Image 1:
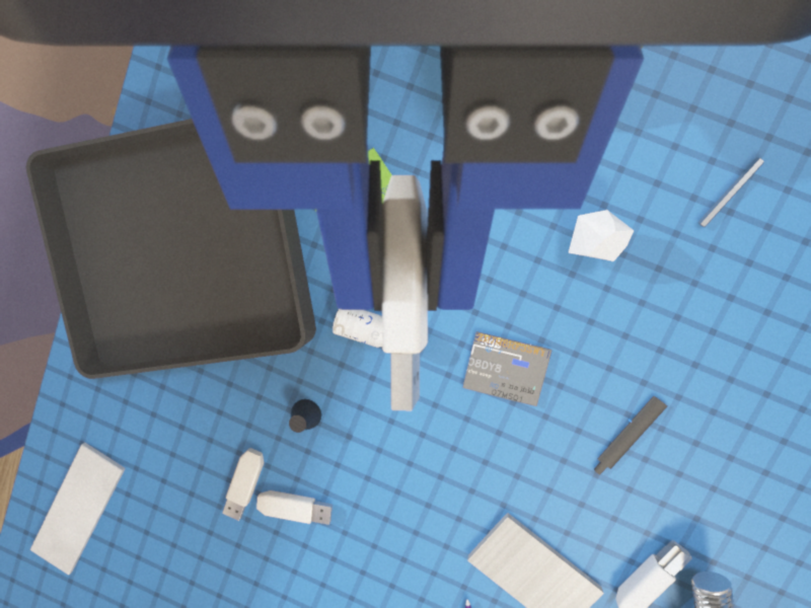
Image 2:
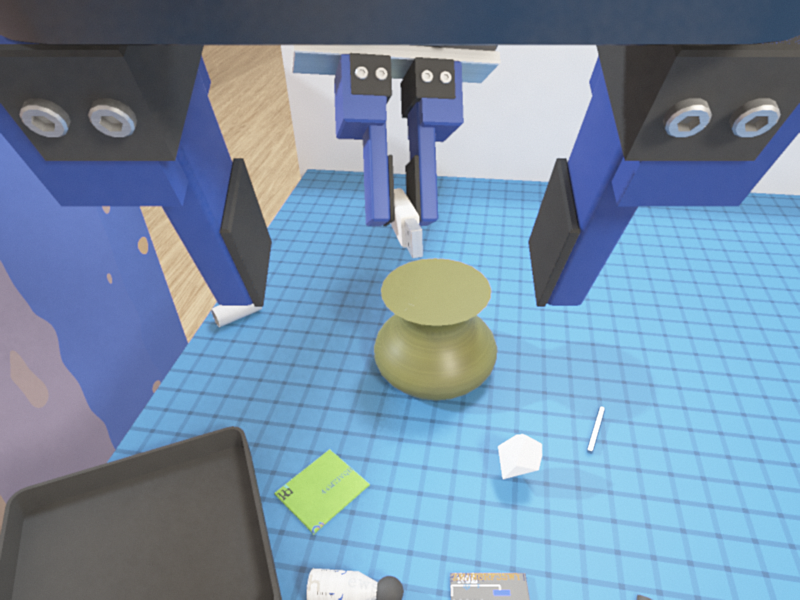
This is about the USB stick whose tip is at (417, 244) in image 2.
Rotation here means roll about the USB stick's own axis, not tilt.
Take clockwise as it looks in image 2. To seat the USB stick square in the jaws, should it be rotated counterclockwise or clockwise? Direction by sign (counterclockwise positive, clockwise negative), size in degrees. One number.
-8.3
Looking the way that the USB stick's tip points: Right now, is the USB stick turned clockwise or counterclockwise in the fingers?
Clockwise
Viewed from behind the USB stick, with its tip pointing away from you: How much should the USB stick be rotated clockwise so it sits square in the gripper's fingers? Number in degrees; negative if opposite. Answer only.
-8.3
